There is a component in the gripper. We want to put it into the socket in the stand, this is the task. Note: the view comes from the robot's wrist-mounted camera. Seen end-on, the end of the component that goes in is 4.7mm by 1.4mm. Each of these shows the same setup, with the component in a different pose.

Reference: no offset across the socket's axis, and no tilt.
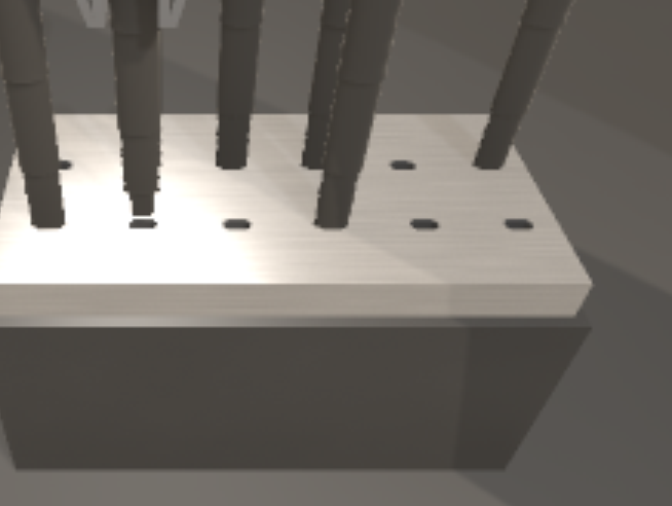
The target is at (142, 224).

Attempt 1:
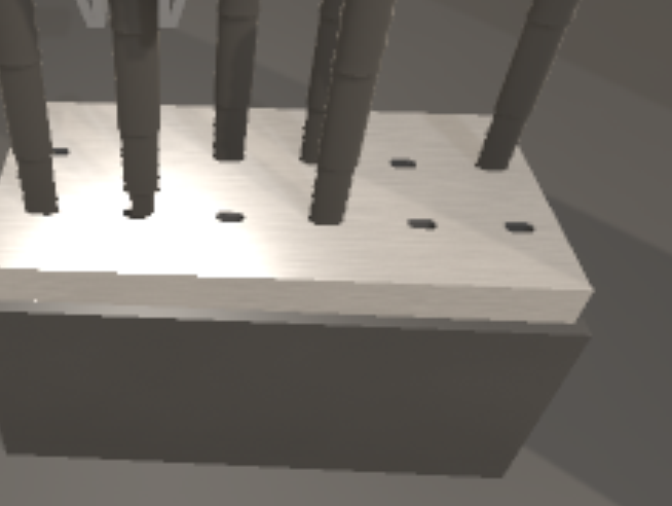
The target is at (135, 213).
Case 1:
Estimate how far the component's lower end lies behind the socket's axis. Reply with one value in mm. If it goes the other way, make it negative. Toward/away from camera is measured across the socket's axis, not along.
-1
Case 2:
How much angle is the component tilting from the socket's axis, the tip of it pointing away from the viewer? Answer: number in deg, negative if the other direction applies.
0

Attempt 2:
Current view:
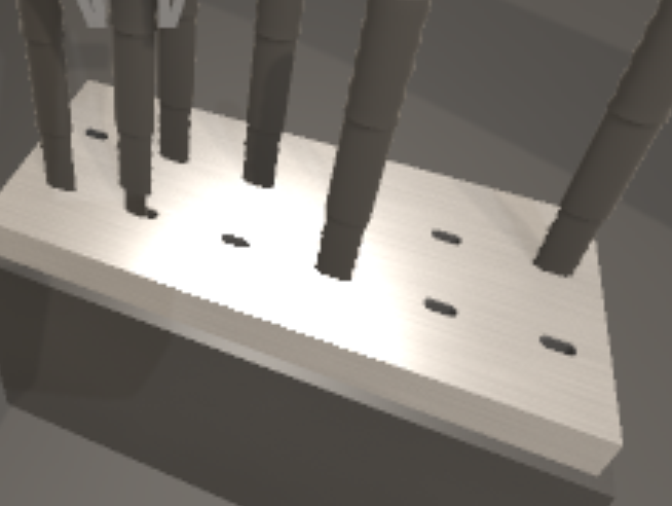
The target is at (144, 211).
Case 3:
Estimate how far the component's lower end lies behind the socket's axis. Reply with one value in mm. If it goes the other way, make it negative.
0
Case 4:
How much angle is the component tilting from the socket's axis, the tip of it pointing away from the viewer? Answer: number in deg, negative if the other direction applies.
0

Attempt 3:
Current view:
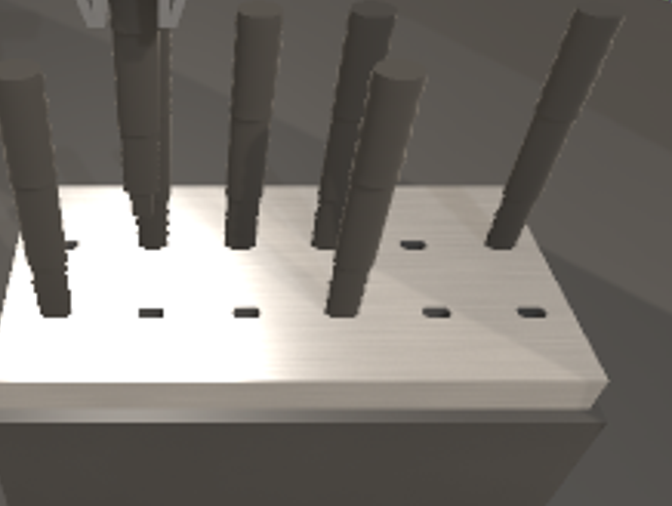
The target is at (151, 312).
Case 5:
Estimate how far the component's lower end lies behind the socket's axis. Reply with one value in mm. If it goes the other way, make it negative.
+12
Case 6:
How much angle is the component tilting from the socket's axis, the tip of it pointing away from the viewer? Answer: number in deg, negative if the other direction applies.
0

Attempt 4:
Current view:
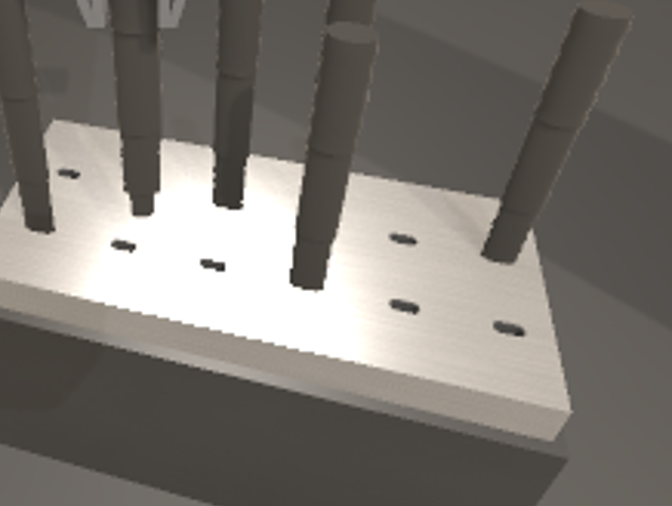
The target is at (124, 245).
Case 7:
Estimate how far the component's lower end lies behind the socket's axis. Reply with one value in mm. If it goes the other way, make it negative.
-2
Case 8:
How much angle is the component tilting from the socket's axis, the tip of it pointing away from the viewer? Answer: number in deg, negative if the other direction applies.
0

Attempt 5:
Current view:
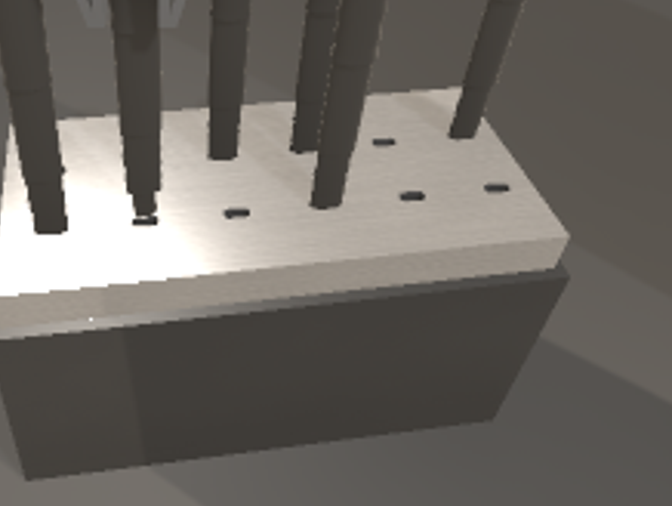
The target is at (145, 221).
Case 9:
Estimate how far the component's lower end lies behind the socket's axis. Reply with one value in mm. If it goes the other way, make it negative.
-1
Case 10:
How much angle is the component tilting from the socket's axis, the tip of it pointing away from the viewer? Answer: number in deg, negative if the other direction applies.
0

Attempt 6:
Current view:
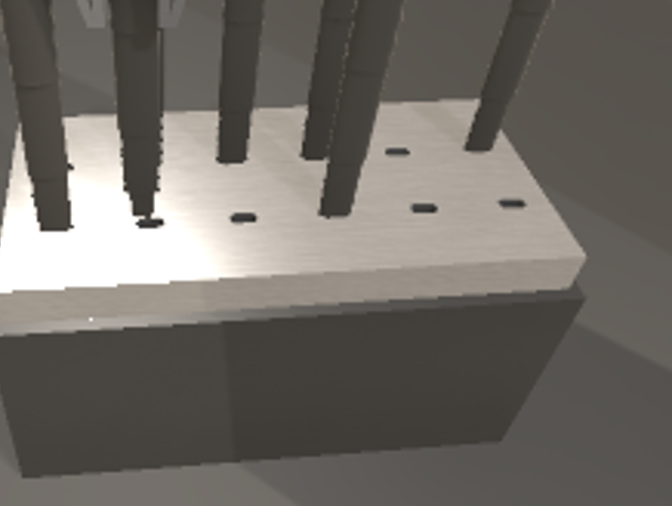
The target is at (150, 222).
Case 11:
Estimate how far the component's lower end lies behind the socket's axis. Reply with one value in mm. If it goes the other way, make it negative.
0
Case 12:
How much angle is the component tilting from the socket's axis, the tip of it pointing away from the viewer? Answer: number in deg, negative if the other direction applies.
0

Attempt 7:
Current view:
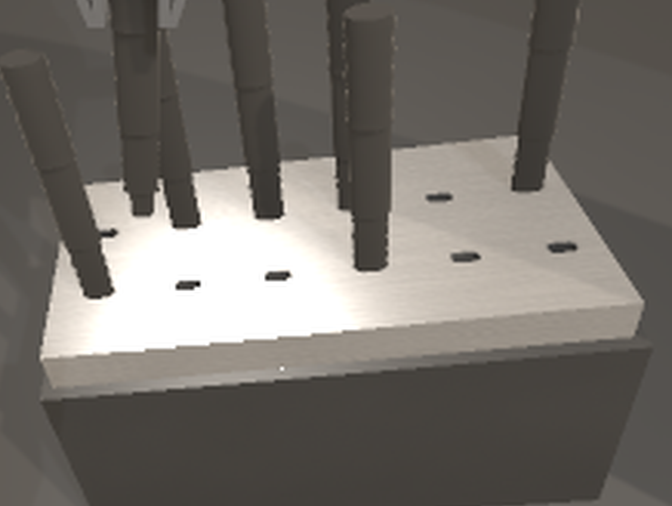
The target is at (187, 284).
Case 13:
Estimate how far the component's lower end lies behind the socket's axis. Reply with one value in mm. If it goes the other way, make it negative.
+4
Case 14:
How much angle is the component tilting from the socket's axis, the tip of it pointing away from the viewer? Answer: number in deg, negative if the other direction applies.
+5
